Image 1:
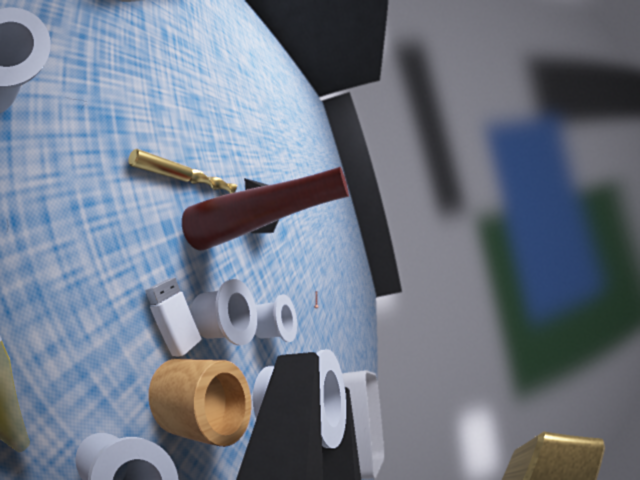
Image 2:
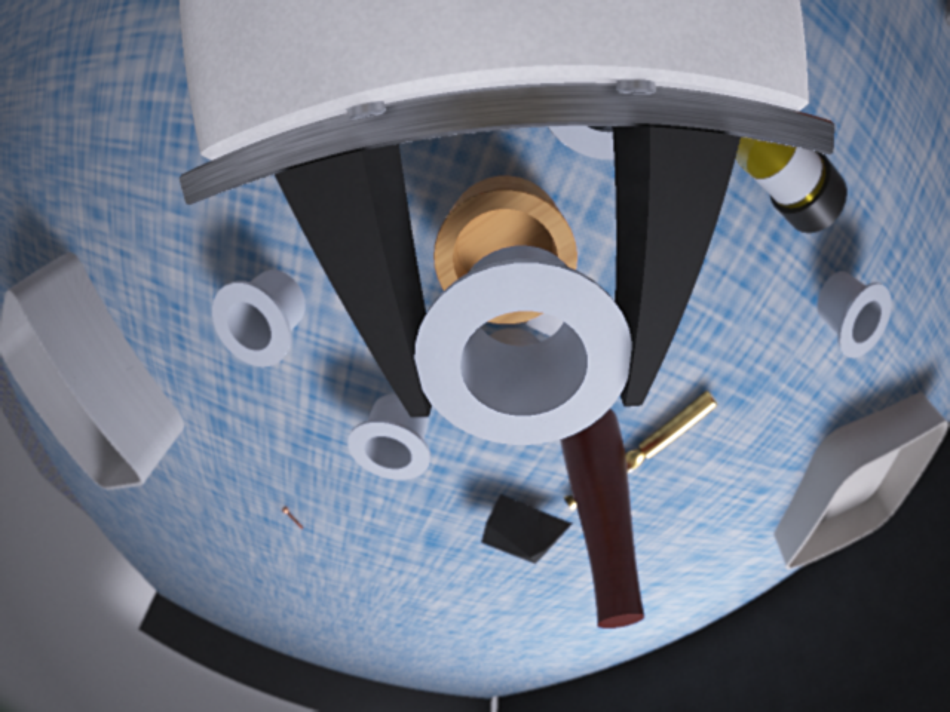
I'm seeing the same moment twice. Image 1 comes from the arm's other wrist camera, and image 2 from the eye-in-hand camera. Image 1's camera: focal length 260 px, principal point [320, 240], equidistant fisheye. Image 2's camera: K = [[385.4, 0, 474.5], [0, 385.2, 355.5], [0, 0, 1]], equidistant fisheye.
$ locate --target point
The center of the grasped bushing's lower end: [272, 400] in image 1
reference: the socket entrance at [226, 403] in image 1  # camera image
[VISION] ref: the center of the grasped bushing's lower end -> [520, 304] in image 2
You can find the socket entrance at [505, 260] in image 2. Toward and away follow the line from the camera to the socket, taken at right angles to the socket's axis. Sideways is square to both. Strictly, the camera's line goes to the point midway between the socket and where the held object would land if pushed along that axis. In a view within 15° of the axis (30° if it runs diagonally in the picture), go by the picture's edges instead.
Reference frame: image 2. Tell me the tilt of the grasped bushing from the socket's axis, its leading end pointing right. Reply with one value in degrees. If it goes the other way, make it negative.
0.0

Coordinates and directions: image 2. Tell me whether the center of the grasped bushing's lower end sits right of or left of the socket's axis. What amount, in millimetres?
right, 3.4 mm

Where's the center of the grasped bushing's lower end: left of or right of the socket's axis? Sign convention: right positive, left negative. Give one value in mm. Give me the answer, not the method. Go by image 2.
3.4

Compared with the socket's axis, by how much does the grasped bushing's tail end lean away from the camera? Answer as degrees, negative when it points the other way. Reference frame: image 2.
0.0

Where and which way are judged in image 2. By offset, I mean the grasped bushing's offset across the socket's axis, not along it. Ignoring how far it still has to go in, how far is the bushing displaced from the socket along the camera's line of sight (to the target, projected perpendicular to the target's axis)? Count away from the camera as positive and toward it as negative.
+2.1 mm

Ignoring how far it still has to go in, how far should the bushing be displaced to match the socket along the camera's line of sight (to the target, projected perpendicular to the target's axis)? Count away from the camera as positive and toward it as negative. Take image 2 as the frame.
-2.1 mm

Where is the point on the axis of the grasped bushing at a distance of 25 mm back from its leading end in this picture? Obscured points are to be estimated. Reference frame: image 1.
[332, 398]

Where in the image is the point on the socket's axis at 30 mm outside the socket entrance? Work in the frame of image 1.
[287, 407]

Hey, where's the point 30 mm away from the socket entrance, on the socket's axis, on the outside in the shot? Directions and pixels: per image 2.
[505, 307]

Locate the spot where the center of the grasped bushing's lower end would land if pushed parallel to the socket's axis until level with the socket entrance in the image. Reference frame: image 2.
[517, 267]

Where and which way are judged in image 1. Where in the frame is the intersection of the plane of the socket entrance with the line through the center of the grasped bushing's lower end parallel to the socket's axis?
[223, 397]

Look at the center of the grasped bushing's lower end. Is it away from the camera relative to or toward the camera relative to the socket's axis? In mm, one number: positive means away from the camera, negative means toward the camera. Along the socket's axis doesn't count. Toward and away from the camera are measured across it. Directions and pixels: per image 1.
-2.7

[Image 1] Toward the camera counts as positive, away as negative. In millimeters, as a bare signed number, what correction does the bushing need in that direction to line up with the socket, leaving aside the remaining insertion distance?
-2.7
